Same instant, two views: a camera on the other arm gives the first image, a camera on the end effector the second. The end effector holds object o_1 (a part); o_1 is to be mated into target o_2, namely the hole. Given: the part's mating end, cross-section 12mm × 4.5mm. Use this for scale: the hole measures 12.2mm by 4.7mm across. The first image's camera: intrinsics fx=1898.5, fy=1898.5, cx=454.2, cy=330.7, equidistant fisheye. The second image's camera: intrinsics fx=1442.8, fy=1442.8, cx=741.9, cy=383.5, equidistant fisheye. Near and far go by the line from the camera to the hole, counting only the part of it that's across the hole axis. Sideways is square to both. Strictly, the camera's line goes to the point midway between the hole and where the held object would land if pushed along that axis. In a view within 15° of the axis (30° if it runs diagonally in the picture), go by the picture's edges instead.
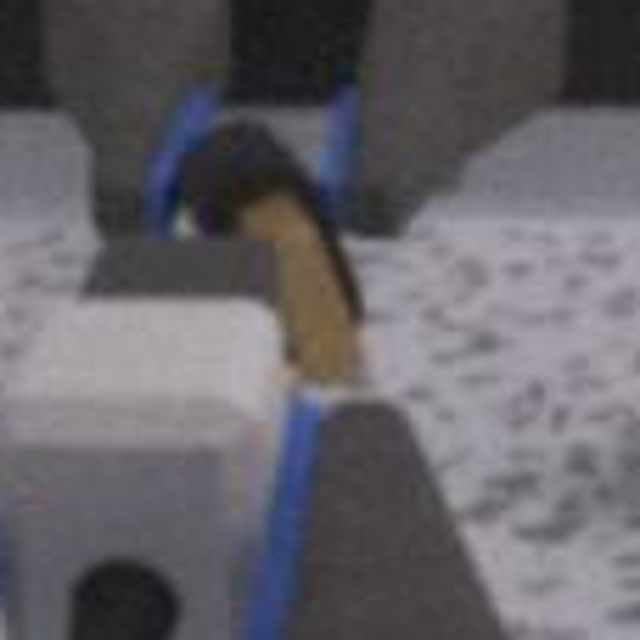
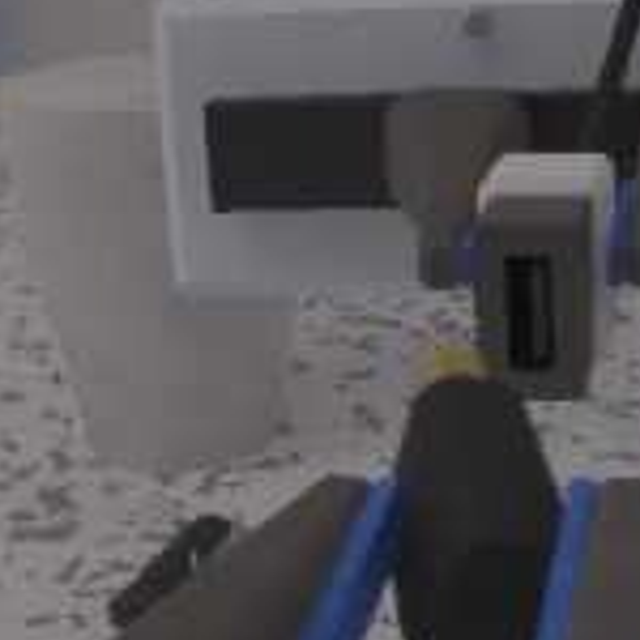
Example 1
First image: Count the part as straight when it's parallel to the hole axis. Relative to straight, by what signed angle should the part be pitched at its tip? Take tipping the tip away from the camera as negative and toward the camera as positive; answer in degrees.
-8°

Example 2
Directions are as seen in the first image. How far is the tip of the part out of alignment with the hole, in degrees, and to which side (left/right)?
14 degrees, right

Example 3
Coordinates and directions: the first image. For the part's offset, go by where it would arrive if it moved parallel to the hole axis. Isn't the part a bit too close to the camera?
No

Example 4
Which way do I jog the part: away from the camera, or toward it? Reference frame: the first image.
toward

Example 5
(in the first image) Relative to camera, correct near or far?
Near

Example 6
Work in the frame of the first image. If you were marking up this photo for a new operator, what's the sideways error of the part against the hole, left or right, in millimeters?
Right, 7.0 mm

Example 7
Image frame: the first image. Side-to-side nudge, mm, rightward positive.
-7.0 mm

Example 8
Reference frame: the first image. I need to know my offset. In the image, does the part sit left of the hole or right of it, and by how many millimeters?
Right of it, 7.0 mm
